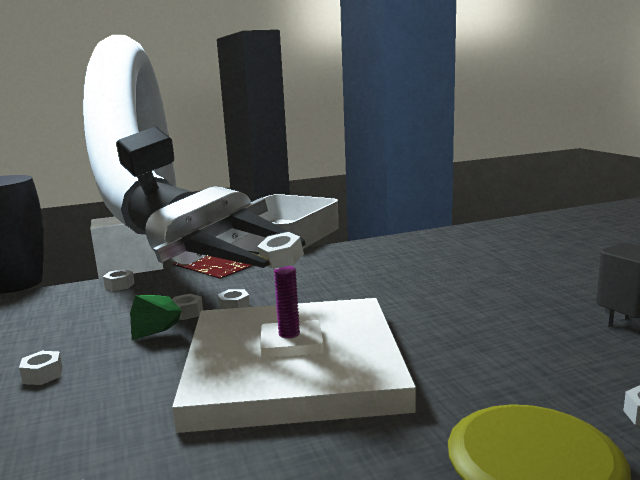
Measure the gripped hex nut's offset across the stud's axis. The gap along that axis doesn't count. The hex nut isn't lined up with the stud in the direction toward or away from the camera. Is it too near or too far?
Too near

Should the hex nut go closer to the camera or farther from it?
Farther

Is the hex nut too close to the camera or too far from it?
Too close

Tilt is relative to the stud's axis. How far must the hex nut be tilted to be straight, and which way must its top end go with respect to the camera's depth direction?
6.9 degrees, top end away from the camera

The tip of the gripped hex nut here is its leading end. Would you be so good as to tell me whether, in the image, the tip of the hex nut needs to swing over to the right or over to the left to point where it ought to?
It needs to swing 9.6° over to the left.

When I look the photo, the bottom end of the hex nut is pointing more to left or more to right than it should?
right

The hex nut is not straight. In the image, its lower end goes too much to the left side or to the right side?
right
